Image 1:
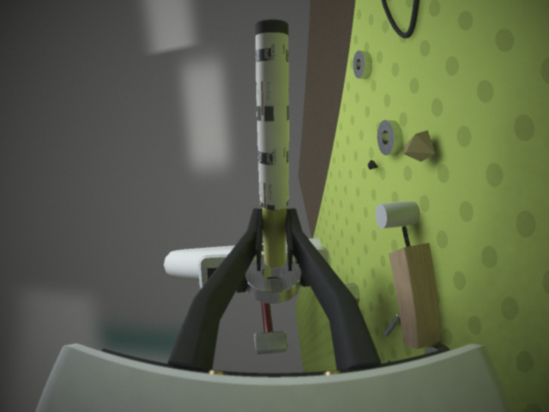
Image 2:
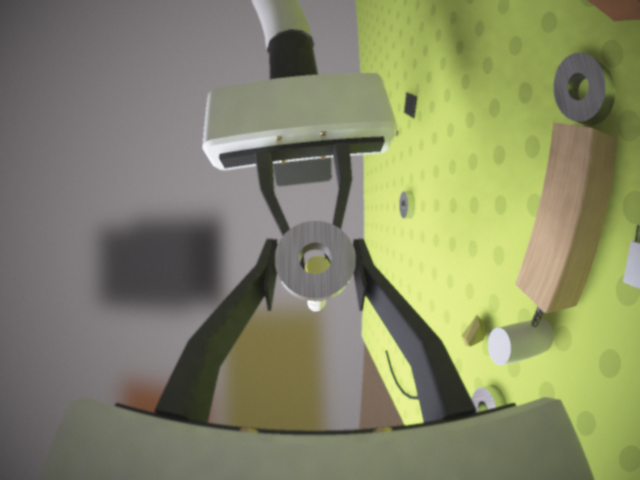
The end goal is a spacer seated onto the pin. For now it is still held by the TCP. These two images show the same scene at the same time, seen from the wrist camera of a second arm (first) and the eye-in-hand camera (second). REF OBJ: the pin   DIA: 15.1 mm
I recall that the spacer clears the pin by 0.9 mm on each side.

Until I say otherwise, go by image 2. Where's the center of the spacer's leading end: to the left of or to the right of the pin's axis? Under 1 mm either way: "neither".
Left

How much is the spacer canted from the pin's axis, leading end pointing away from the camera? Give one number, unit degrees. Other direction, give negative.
0.0

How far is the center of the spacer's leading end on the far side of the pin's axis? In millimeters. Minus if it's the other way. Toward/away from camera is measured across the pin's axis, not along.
-1

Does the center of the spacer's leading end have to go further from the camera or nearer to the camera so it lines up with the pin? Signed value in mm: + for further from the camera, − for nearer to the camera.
1
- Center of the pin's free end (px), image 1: (275, 262)
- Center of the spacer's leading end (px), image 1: (273, 272)
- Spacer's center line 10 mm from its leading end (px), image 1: (273, 282)
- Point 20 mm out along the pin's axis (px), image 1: (275, 283)
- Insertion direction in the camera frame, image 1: [-0.01, -0.90, -0.43]
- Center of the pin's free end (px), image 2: (317, 267)
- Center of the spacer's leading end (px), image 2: (315, 264)
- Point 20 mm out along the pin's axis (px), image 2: (318, 257)
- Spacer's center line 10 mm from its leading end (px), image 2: (315, 258)
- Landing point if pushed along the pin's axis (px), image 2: (315, 268)
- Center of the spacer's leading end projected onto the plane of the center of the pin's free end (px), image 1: (272, 262)
